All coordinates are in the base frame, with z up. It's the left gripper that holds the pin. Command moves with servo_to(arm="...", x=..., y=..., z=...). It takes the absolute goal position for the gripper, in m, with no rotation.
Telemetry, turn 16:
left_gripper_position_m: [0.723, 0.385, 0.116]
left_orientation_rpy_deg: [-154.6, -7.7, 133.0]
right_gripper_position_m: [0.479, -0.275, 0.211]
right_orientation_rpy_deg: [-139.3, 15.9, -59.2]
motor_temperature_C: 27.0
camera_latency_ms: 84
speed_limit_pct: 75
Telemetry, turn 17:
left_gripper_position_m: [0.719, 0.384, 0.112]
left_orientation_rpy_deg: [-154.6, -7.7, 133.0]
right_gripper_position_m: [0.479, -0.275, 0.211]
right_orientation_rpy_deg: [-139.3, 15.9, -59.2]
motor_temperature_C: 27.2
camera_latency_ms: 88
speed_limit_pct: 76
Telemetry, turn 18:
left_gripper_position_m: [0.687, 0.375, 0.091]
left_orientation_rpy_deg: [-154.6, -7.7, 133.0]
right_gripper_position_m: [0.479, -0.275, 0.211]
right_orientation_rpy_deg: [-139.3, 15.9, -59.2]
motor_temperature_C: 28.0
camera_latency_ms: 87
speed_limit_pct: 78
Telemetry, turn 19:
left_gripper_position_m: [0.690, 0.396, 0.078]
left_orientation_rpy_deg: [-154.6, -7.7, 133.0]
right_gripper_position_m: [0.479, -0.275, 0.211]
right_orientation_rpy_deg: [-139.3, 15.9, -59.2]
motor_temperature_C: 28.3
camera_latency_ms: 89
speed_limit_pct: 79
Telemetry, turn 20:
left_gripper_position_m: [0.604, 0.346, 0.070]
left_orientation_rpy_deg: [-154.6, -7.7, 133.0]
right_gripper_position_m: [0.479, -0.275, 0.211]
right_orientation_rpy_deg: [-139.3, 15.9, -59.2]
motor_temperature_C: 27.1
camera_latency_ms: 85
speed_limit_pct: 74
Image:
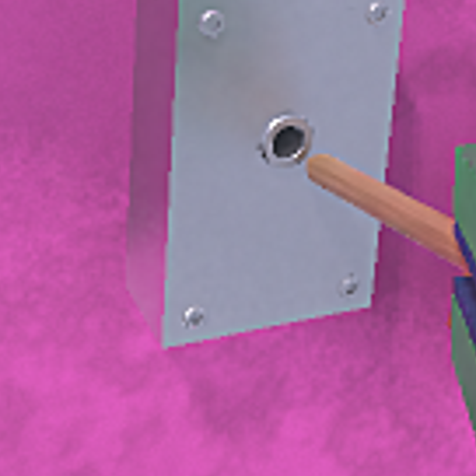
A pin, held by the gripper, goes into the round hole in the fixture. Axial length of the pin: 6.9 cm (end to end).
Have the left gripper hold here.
servo_to(arm="left", x=0.604, y=0.346, z=0.070)

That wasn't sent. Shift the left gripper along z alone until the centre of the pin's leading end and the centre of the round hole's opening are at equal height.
servo_to(arm="left", x=0.604, y=0.346, z=0.070)
